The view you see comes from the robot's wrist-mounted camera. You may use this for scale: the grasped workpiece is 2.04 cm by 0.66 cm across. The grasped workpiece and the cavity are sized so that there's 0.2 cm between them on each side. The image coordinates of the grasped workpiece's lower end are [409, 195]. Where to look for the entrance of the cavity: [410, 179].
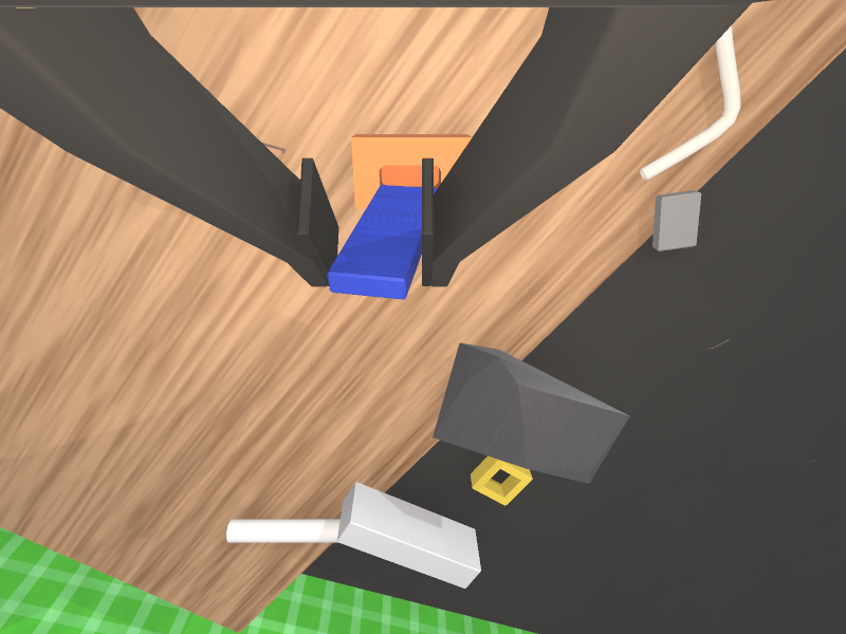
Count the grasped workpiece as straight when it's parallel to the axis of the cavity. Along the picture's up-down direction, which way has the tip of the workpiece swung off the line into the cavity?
Upward

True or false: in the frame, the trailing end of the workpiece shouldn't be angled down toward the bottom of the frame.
True

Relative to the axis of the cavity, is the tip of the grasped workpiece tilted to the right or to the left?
right

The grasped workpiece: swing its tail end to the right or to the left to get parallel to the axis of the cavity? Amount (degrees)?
12° right

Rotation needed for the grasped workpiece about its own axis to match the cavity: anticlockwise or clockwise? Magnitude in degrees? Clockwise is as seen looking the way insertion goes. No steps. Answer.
0°

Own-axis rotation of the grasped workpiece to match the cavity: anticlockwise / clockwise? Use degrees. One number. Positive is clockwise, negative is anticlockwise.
0

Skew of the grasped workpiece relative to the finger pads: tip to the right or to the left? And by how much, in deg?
11° right
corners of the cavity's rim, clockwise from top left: [378, 165], [441, 165], [440, 192], [379, 192]
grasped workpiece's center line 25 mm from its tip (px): [392, 231]
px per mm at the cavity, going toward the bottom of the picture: 2.6
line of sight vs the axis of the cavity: 9°
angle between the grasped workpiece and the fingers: 55°
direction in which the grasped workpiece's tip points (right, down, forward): [0.19, -0.63, 0.76]

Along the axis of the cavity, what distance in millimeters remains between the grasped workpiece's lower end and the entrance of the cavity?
Hard to tell from nearly end-on: probably 15 to 36 mm. A side view would help.
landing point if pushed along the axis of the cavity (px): [409, 179]
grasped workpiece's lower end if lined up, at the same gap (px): [410, 194]
